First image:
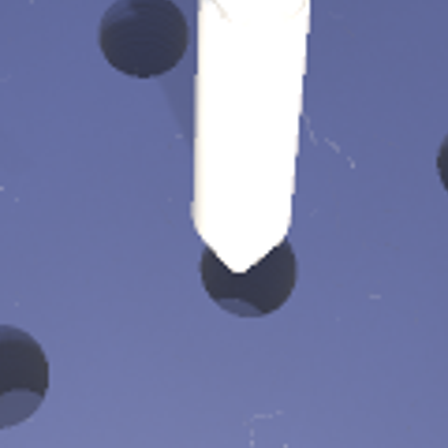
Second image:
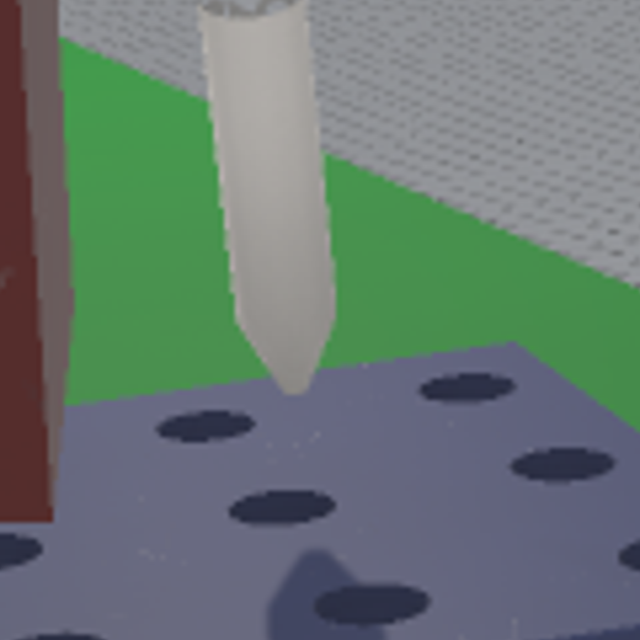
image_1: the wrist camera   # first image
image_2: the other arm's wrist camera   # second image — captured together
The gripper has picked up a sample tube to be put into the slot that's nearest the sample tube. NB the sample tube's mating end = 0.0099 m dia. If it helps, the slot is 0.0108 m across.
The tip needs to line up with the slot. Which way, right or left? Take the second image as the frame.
left
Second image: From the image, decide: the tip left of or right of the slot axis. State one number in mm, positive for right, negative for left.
2.1
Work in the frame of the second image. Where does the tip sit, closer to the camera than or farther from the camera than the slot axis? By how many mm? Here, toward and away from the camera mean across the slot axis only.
farther, 1.8 mm
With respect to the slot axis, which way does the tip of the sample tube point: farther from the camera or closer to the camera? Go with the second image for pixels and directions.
farther
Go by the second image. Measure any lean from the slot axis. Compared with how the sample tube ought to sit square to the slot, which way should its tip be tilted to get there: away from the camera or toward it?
Toward it
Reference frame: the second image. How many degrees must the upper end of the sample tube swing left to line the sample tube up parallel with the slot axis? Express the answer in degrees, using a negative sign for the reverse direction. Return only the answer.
-2
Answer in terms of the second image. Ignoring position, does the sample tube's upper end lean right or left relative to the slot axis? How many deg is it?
left, 2°
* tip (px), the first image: (238, 261)
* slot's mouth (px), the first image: (248, 268)
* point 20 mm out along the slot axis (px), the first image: (260, 222)
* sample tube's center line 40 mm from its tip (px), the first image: (253, 19)
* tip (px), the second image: (295, 388)
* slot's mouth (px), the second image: (281, 507)
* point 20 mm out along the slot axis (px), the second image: (268, 315)
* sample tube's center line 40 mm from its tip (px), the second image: (256, 38)
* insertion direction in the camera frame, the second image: [0.07, 0.96, 0.27]
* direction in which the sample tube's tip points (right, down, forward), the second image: [0.10, 0.82, 0.56]
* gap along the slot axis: 11.8 mm
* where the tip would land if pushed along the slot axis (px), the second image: (302, 500)
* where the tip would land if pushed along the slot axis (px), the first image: (232, 287)
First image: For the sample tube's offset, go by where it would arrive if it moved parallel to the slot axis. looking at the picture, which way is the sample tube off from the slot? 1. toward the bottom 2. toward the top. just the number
1
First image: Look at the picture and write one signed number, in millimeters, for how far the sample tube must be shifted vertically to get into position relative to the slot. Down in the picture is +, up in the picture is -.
-2.1 mm
